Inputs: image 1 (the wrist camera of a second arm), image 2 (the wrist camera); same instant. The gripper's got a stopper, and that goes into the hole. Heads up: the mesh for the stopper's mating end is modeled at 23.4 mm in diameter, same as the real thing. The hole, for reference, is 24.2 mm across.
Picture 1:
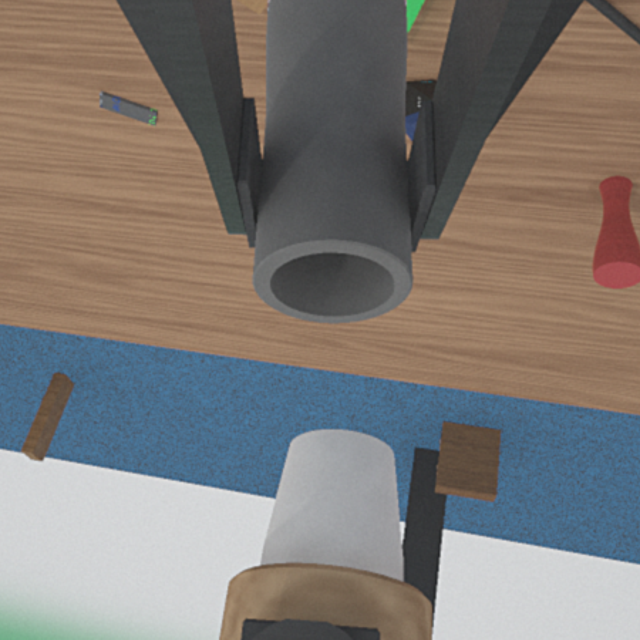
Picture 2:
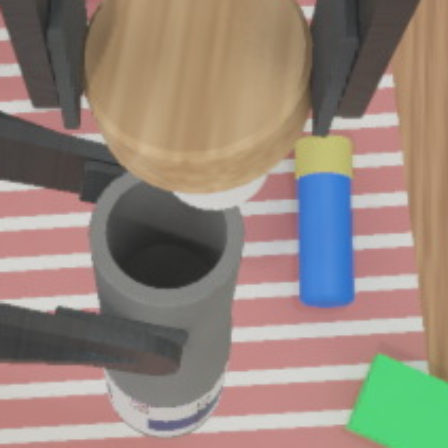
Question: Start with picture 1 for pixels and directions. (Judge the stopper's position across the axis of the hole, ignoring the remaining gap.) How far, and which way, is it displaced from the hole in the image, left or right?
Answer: 2 mm right
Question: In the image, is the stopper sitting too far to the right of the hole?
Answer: Yes
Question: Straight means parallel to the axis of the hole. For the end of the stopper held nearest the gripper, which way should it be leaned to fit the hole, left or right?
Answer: right
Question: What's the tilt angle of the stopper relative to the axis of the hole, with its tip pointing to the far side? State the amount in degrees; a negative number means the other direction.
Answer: 7
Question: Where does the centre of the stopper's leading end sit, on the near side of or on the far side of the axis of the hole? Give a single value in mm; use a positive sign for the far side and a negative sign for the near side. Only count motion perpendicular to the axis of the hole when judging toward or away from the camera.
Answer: 8
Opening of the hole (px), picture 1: [332, 287]
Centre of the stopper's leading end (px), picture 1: [341, 453]
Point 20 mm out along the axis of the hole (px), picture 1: [330, 382]
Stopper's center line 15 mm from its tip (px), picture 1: [334, 535]
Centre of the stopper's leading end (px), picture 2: [215, 157]
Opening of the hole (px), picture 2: [166, 231]
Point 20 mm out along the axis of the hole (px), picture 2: [167, 189]
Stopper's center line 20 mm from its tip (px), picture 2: [205, 107]
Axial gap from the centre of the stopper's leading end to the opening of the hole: 30 mm
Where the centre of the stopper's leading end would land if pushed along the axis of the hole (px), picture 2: [208, 226]
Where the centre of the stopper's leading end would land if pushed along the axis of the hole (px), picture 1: [342, 307]
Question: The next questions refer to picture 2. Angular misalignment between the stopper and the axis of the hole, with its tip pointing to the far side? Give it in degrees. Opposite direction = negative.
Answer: 4
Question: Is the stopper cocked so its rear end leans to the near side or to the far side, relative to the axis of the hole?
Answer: Near side
